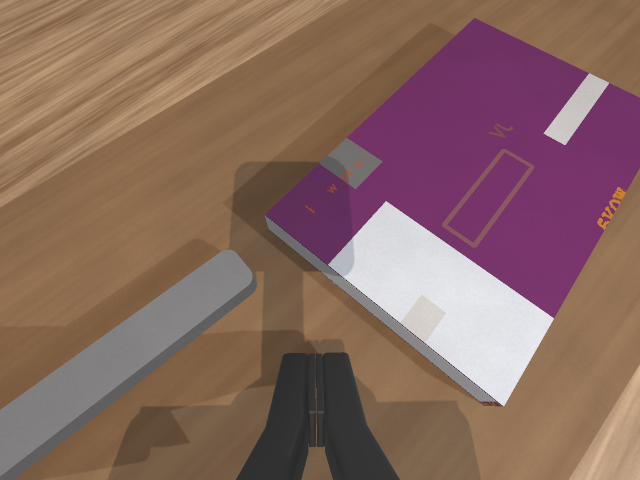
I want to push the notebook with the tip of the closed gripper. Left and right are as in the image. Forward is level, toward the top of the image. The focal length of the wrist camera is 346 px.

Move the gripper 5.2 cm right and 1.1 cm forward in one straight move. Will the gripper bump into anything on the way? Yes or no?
Yes

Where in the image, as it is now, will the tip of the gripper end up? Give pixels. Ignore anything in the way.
(469, 332)

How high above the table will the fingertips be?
0.7 cm

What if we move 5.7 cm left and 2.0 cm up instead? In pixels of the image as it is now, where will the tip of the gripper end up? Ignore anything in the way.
(101, 362)
